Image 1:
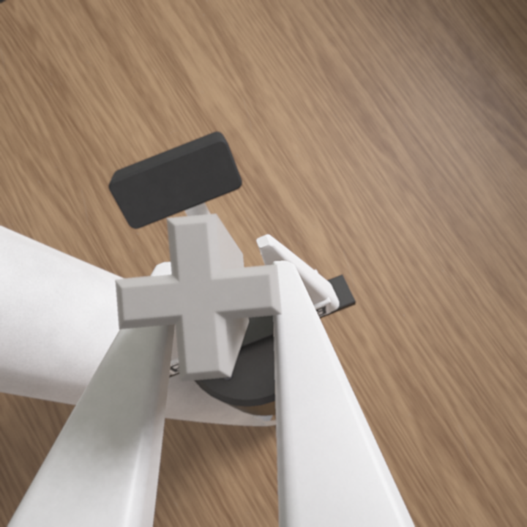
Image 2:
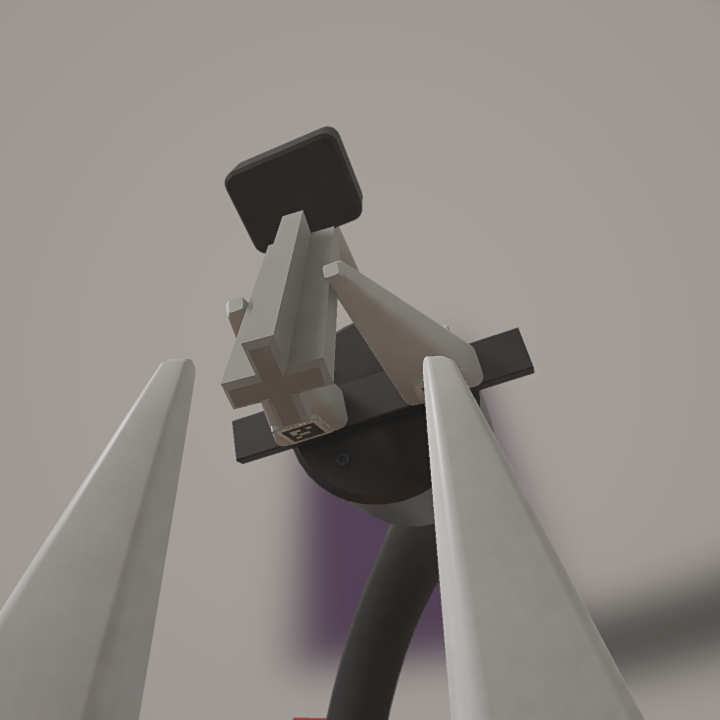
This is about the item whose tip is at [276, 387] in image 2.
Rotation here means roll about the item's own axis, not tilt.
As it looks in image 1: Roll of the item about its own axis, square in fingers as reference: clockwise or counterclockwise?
Counterclockwise
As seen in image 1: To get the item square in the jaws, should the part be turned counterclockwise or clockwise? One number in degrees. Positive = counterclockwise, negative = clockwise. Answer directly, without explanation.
-5
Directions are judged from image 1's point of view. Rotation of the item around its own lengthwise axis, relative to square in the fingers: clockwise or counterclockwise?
Counterclockwise
